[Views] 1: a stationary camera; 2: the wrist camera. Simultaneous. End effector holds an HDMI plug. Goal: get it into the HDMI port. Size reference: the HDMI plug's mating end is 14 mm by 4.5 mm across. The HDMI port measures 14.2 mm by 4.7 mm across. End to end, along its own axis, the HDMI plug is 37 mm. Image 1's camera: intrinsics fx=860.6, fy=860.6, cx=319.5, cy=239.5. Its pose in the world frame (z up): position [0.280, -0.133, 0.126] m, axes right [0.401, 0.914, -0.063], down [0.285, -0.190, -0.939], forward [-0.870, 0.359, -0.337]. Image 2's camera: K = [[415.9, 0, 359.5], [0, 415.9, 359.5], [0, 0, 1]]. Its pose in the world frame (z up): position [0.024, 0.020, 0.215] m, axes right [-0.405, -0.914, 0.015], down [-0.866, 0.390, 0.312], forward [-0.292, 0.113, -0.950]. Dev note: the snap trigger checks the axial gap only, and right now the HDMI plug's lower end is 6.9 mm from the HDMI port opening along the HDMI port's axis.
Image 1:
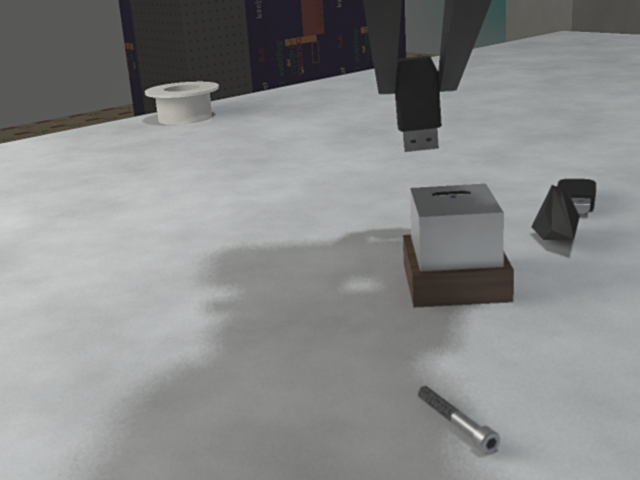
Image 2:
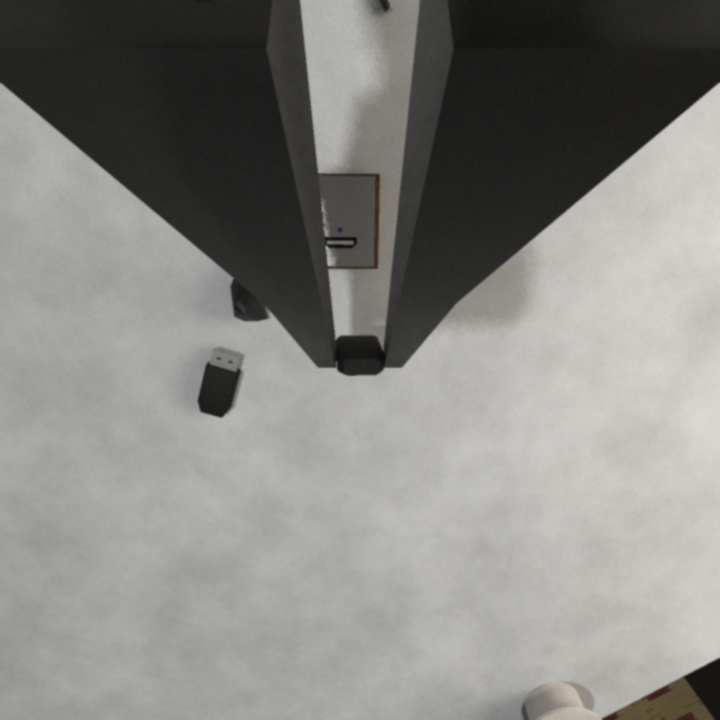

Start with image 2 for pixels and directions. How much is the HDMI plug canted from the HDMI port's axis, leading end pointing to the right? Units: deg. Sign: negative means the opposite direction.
-3

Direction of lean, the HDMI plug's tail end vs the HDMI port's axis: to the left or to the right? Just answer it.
Right
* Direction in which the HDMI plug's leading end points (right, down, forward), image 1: [0.11, 0.93, 0.34]
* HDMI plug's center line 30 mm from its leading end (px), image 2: (360, 361)
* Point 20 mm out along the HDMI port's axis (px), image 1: (450, 139)
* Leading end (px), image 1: (421, 149)
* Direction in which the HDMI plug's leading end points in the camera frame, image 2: [-0.06, -0.31, 0.95]

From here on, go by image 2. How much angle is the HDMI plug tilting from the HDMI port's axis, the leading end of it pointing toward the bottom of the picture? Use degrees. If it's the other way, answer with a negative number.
0
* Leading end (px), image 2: (356, 339)
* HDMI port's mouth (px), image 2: (340, 242)
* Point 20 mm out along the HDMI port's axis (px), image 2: (338, 245)
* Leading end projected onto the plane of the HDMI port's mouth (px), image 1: (421, 165)
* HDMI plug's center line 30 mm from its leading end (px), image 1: (415, 76)

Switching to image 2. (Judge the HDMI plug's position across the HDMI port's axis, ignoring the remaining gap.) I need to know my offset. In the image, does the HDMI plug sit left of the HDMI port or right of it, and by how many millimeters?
Right of it, 7 mm

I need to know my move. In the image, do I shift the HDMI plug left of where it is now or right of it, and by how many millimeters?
Left of it, 7 mm
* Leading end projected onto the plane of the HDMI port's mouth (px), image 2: (356, 335)

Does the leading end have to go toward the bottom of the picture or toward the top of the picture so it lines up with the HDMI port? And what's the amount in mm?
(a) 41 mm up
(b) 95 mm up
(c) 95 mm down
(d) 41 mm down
a

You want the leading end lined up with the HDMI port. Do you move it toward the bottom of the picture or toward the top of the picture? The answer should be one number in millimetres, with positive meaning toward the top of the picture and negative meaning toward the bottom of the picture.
+41
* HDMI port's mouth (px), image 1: (451, 193)
